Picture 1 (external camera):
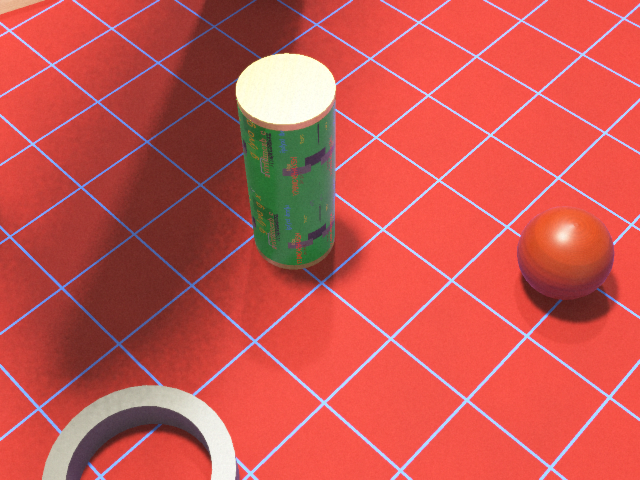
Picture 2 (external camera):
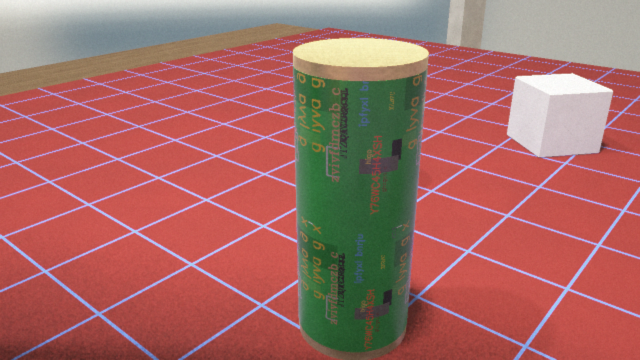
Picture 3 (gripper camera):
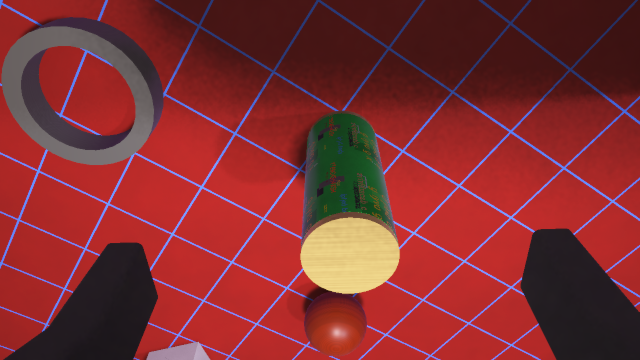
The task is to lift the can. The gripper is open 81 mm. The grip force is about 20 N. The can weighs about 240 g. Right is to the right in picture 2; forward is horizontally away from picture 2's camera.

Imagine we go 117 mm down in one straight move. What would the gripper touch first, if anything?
Nothing
